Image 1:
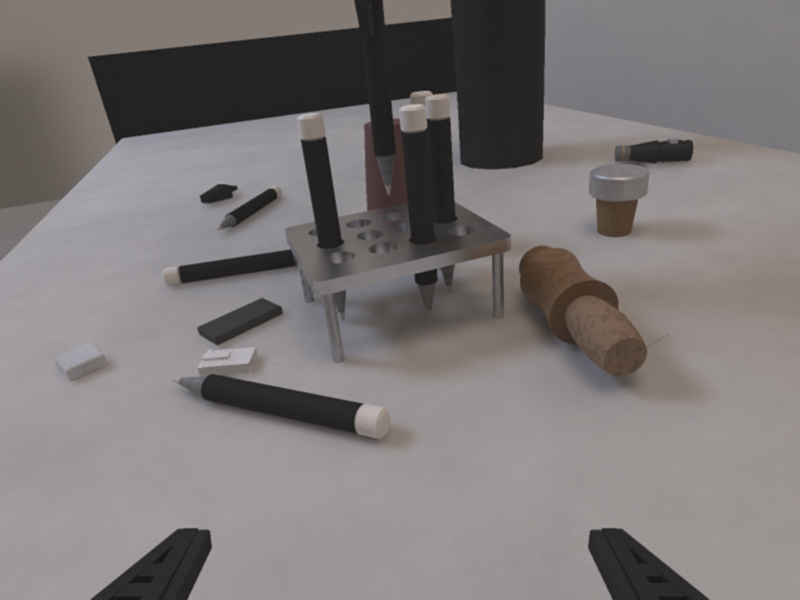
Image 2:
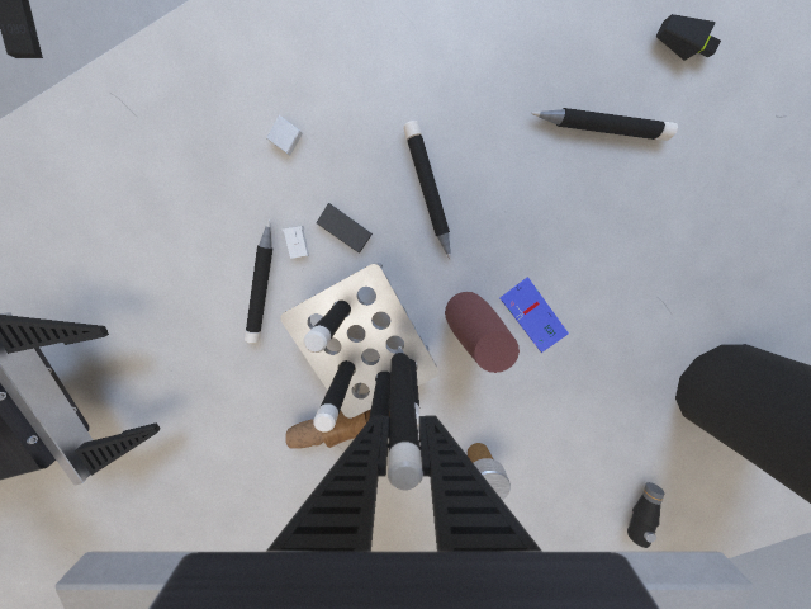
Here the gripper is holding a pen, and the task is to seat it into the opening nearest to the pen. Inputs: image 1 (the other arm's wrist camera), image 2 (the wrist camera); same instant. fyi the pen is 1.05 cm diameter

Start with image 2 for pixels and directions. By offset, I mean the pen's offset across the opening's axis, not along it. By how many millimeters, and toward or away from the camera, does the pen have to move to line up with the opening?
2.7 mm away from the camera.

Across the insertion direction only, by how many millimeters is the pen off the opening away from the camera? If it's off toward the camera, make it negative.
-2.7 mm

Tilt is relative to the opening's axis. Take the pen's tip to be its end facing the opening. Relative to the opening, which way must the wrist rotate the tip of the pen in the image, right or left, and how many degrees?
Right, 2 degrees

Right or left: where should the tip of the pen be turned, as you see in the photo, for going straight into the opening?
right

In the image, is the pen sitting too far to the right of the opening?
Yes

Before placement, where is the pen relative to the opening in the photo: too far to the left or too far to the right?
It's too far to the right.

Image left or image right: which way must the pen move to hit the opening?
Image left
